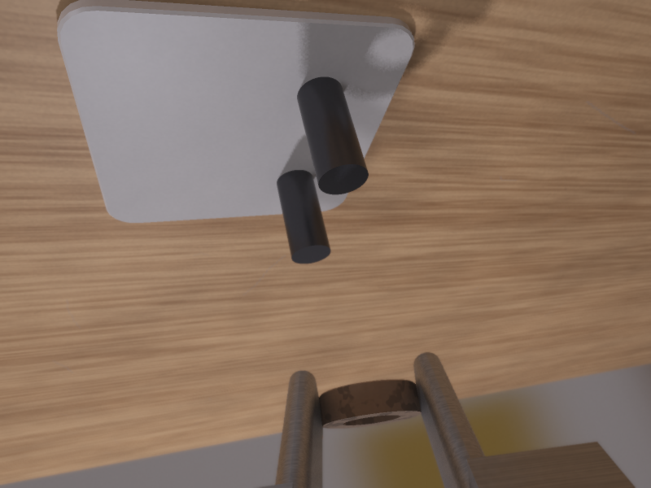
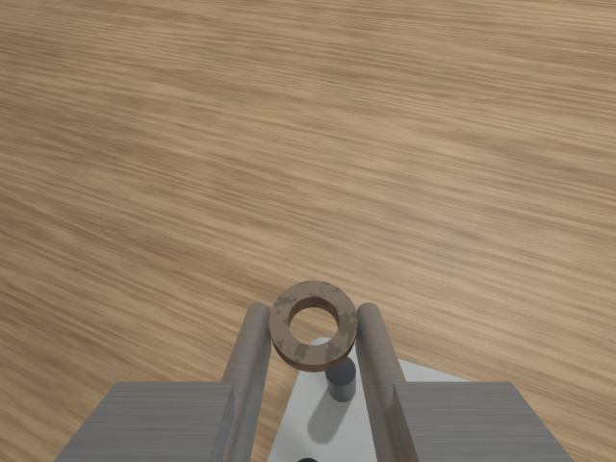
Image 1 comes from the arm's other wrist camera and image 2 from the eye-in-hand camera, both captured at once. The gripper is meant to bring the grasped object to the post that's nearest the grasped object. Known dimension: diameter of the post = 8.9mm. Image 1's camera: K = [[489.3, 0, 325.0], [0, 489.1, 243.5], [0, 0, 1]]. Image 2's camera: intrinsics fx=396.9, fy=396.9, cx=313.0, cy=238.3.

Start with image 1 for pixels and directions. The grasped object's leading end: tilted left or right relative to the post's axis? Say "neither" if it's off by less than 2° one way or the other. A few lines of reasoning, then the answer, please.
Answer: Leading end at x=367, y=390
10 mm back along its center line: x=375, y=446
If it were straight, that would be at x=380, y=445
The difference has a component of 5.0 px left
At about 5.46 px/mm, that's 5.0 / 5.46 = 0.9 mm
Its tail end leans asin(0.9 / 10) = 5° that way, so its leading end points right
Answer: right
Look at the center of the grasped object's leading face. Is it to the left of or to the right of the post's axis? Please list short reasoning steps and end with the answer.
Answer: Leading end at x=367, y=390, post at x=311, y=254
Gap along the axis ≈ 30.8 mm
Pushed straight on, it lands at x=332, y=249
Its miss has a component of 21.9 px right
Scale that way ≈ 4.54 px/mm
Offset = 21.9 / 4.54 = 4.8 mm
Answer: right
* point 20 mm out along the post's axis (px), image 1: x=330, y=342
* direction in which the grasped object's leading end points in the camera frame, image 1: [-0.12, -0.89, 0.45]
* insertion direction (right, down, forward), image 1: [-0.21, -0.87, 0.44]
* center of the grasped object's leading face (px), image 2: x=313, y=329
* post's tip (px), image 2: x=340, y=370
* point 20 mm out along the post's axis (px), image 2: x=337, y=345
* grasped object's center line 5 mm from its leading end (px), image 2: x=313, y=321
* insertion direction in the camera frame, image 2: [0.09, 0.57, 0.82]
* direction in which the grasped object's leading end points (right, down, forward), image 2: [0.00, 0.56, 0.83]
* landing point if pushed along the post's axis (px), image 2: x=323, y=370
